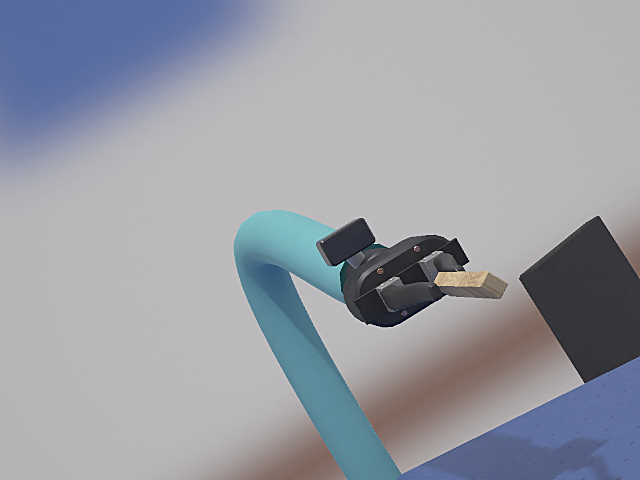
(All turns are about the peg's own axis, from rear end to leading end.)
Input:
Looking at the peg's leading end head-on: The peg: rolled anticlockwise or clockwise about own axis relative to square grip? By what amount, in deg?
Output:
anticlockwise, 30°
